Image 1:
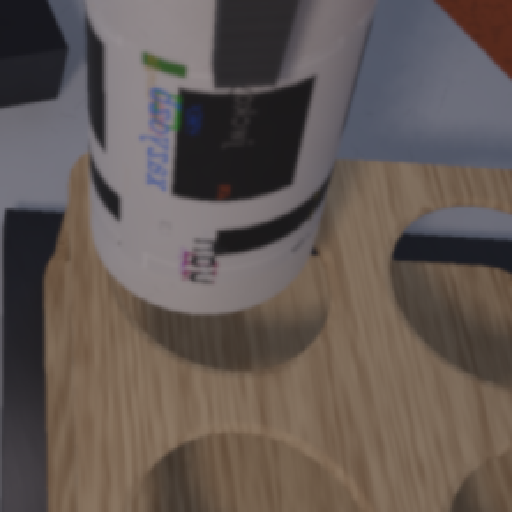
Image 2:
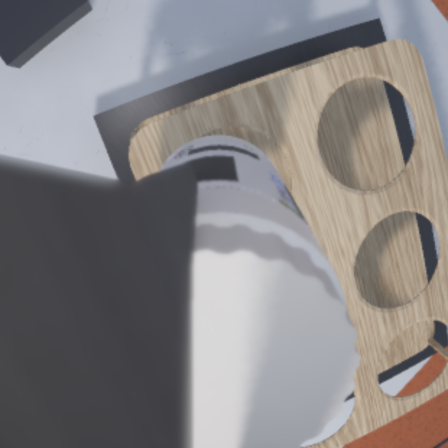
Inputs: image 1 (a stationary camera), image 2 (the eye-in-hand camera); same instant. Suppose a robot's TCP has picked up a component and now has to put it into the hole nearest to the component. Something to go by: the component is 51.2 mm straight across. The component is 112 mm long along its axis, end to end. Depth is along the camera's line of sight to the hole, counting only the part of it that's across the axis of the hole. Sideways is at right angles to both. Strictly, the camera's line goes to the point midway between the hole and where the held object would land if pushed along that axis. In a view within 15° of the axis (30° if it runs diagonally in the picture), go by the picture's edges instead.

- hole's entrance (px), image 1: (222, 273)
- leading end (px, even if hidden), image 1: (200, 225)
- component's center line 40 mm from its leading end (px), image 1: (213, 113)
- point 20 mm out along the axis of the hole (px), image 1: (246, 226)
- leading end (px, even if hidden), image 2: (218, 198)
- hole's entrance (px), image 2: (233, 188)
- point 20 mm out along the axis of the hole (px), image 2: (244, 198)
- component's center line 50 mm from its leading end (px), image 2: (219, 245)
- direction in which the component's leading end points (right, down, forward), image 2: [0.00, -0.25, 0.97]
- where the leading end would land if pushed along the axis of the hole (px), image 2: (212, 190)
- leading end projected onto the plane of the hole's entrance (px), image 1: (185, 261)

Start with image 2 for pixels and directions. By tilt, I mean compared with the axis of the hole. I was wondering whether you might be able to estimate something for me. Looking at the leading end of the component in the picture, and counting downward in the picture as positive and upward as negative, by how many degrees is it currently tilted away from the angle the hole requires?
-4°

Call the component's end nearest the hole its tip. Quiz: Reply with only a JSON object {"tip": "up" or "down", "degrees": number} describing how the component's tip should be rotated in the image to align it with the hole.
{"tip": "down", "degrees": 4}

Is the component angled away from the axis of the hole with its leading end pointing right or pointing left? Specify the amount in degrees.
right, 10 degrees

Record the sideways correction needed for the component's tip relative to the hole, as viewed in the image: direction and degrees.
Left, 10°
